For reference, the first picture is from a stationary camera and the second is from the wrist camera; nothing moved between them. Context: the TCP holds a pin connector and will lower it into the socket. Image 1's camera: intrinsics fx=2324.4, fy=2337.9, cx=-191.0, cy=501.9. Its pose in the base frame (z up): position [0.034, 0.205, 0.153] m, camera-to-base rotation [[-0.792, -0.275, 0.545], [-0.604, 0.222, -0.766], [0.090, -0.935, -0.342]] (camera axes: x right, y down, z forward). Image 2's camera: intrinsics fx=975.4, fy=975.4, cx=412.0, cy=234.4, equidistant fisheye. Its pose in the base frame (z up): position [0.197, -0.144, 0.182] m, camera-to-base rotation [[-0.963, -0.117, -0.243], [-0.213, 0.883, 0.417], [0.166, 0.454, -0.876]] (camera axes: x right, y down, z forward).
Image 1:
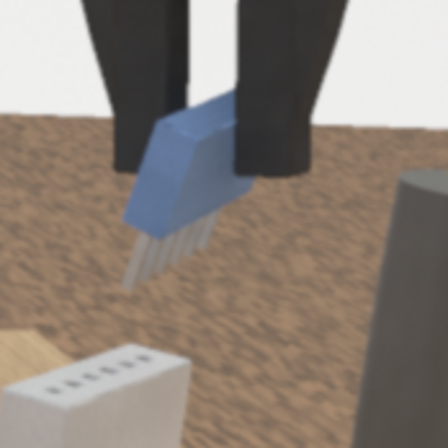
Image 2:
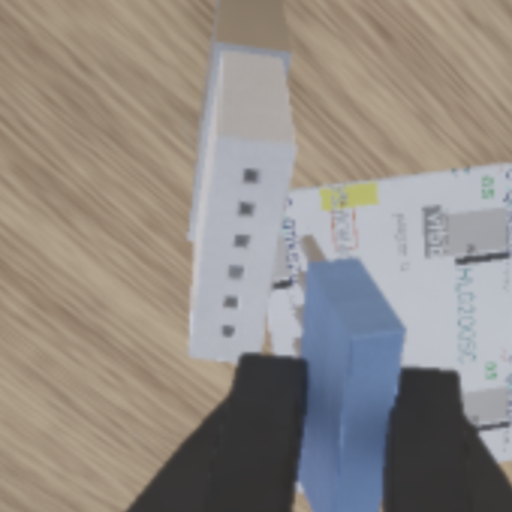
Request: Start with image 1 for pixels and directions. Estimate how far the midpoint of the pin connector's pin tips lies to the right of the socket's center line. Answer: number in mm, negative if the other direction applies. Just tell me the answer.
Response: 6.9
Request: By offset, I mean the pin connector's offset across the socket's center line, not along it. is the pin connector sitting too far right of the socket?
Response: yes
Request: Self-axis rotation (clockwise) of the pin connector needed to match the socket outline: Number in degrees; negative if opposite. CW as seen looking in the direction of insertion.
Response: 6
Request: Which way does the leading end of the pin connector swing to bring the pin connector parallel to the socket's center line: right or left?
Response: Right
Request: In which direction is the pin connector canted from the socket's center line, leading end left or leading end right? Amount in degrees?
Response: Left, 11°
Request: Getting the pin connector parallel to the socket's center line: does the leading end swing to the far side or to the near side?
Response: Near side
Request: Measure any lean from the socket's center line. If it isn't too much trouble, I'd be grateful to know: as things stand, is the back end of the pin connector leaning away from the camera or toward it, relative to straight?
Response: Toward
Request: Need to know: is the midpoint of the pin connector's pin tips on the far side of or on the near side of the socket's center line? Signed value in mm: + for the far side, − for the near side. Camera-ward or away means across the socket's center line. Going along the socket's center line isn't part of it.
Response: -3.1
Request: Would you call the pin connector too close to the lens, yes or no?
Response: Yes
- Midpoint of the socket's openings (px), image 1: (100, 373)
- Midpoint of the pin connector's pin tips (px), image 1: (165, 266)
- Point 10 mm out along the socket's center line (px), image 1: (109, 305)
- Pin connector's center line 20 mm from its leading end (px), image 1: (214, 134)
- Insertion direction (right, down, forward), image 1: [-0.09, 0.94, 0.34]
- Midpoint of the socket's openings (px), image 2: (238, 257)
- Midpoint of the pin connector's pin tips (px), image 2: (299, 326)
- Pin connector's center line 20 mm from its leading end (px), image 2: (353, 426)
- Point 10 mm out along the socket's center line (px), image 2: (239, 293)
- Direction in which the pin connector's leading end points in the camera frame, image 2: [-0.39, -0.50, 0.78]
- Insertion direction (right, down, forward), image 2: [-0.17, -0.45, 0.88]
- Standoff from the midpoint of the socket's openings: 17.4 mm
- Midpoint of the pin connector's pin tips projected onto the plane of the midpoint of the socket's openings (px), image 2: (291, 261)
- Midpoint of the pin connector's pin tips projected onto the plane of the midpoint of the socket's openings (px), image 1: (147, 386)
